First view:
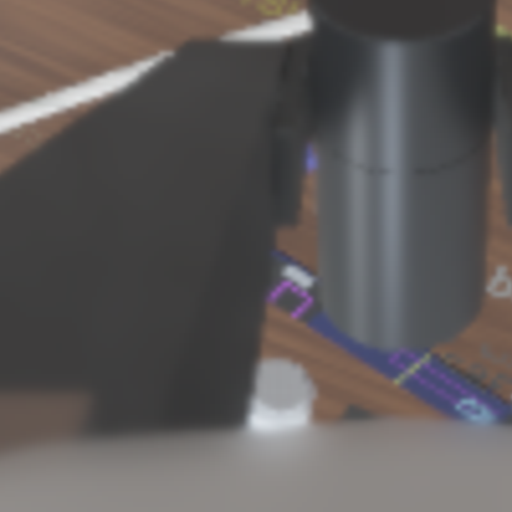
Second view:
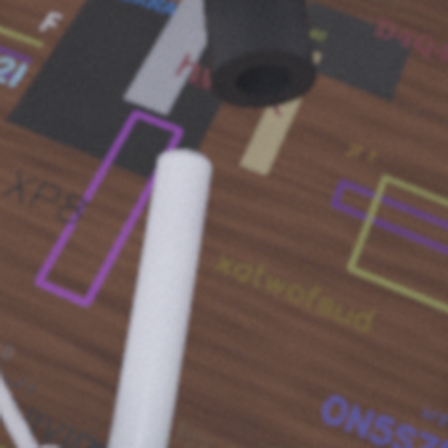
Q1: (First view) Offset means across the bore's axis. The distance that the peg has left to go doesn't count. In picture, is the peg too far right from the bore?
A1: No
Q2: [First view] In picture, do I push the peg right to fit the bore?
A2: Yes
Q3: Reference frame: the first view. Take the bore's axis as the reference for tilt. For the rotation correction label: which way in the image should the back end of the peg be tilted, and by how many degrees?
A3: Right, 10°
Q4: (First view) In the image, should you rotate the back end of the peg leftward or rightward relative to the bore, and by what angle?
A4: Rightward, 10°
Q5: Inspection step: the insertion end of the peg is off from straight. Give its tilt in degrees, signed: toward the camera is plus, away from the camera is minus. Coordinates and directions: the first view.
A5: 9°
